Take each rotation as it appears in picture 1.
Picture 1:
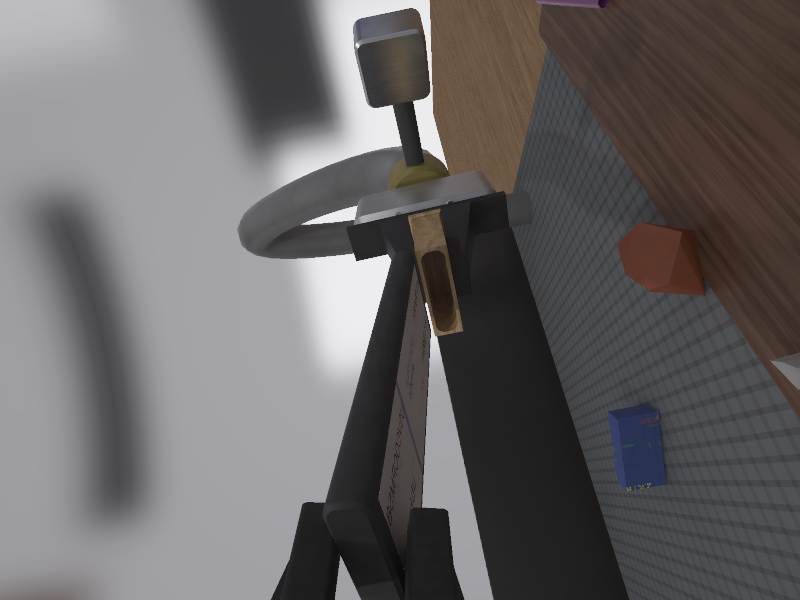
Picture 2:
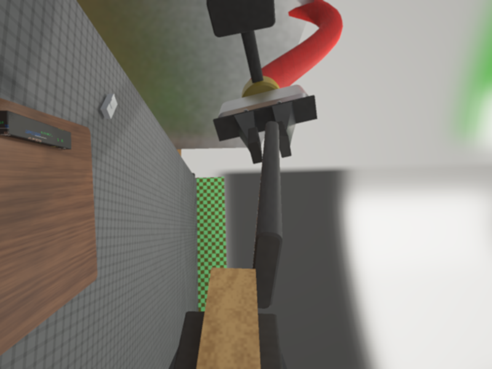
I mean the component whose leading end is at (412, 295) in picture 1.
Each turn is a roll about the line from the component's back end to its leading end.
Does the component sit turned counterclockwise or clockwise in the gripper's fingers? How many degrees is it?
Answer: 16.8° counterclockwise
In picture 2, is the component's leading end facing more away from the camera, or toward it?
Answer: Toward
